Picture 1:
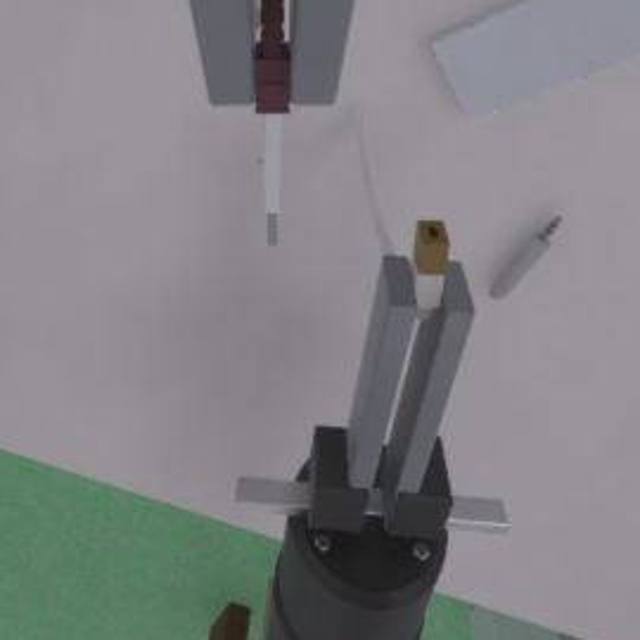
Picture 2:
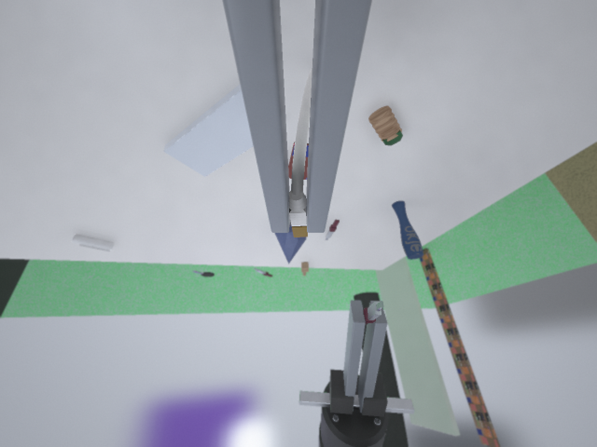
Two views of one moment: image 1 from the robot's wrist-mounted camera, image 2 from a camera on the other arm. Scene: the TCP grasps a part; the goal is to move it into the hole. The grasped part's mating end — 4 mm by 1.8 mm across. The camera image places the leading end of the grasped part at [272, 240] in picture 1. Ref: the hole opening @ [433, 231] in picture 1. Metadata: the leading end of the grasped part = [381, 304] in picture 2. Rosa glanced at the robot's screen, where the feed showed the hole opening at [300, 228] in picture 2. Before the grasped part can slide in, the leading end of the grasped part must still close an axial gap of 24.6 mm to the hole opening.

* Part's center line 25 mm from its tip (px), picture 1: [272, 134]
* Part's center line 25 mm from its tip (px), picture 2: [372, 312]
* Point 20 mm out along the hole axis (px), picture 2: [302, 245]
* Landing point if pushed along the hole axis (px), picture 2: [394, 293]
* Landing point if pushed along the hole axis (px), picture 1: [272, 325]

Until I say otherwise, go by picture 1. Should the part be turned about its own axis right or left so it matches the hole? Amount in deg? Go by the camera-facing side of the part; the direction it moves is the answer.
Unclear from this view: probably between 24° left and 10° right. A closer look or another angle would help.

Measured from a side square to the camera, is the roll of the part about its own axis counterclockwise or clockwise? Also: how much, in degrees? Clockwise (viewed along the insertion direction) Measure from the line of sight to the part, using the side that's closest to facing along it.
Hard to tell from this view: somewhere between 31° clockwise and 24° counterclockwise. A closer look or another angle would help.

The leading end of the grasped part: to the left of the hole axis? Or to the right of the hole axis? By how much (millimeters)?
Left, 36.1 mm

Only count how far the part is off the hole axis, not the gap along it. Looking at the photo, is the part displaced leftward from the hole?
Yes

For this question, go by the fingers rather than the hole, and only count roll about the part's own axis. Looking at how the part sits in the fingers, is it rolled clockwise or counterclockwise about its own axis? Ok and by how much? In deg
Can't tell exactly from this view: somewhere between 6° clockwise and 28° counterclockwise. I'd look again from closer, or from another side.

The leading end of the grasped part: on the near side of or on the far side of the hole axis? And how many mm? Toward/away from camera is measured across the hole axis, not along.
Near side, 38.1 mm

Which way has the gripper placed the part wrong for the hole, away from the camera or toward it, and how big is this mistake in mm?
Toward the camera, 38.1 mm.

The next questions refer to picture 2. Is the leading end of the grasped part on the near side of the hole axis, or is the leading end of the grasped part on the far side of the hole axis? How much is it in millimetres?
Near side, 18.4 mm
